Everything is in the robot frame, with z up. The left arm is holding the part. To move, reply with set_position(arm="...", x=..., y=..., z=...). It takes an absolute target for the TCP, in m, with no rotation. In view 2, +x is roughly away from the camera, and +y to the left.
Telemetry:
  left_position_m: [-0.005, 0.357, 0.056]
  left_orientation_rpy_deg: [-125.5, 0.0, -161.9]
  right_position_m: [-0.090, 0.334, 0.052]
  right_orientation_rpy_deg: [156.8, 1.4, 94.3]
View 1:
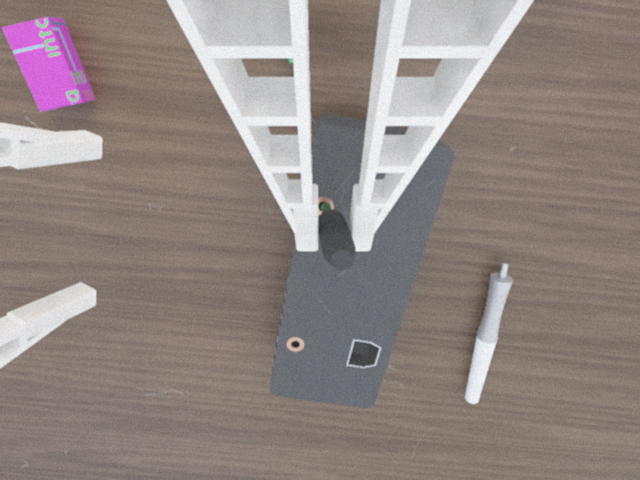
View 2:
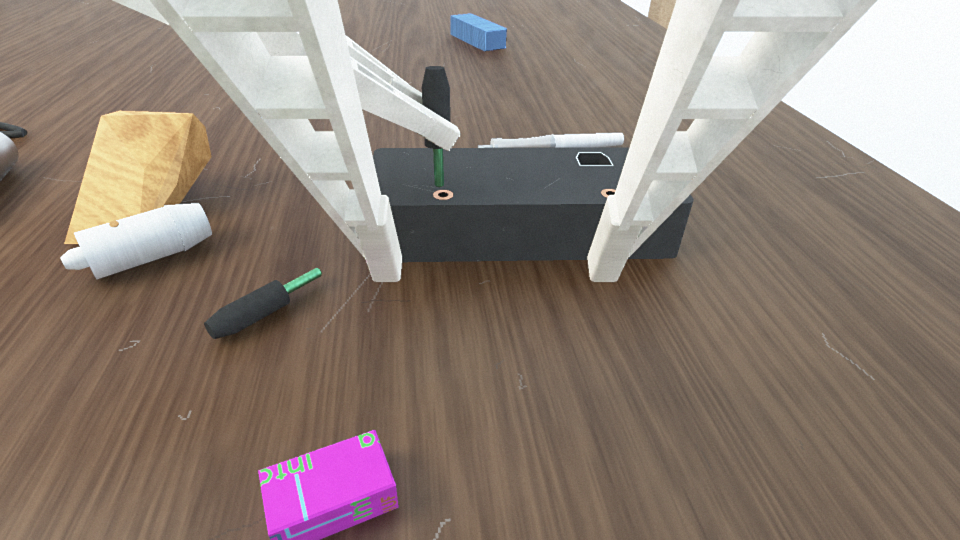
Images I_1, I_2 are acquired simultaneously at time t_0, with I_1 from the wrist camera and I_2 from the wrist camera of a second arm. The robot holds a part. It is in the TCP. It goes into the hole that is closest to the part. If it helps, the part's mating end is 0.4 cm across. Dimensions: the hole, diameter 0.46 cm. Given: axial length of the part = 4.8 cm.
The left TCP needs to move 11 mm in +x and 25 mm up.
set_position(arm="left", x=0.006, y=0.357, z=0.081)
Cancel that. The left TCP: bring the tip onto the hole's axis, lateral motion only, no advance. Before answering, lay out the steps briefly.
Now at [-0.005, 0.357, 0.056]
Move by [0.000, -0.002, 0.000]
x: -0.005 + 0.000 = -0.005
y: 0.357 - 0.002 = 0.355
z: 0.056 + 0.000 = 0.056
Final answer: set_position(arm="left", x=-0.005, y=0.355, z=0.056)
